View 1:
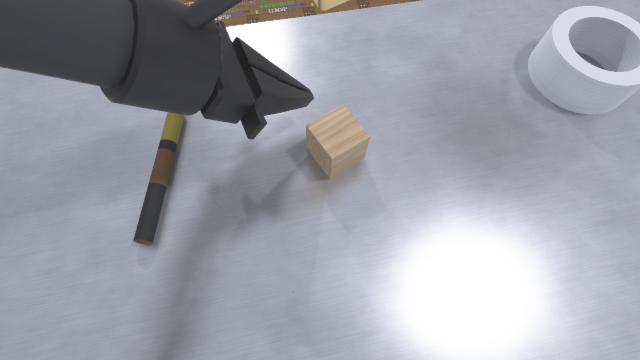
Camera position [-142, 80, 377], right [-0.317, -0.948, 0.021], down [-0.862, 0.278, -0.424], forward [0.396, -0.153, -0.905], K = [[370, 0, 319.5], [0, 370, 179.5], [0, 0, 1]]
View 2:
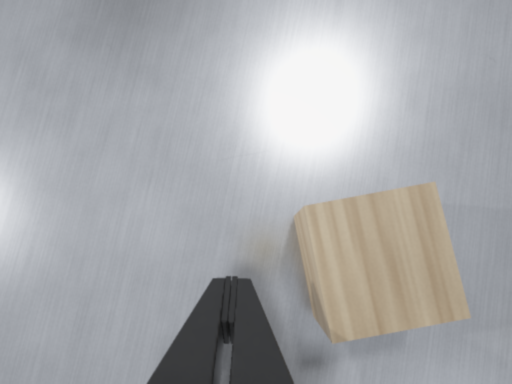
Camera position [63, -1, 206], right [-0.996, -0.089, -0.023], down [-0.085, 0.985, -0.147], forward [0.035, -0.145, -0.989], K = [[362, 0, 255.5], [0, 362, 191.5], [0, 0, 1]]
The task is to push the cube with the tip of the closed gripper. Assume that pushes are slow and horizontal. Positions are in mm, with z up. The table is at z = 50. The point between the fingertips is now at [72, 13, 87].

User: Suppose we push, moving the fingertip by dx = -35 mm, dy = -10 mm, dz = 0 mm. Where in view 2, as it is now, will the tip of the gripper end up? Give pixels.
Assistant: [345, 265]

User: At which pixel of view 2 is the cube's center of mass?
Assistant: [366, 258]

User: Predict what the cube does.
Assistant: It slides along with almost no turn.

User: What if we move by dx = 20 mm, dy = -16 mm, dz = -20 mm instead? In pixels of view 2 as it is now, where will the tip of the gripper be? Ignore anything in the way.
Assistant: [190, 234]

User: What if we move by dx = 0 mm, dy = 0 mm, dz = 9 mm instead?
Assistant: [230, 291]

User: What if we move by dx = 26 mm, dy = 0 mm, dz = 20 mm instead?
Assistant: [131, 286]

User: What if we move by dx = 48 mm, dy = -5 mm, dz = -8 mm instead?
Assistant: [99, 256]

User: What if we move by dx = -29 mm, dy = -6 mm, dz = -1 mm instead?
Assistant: [323, 277]
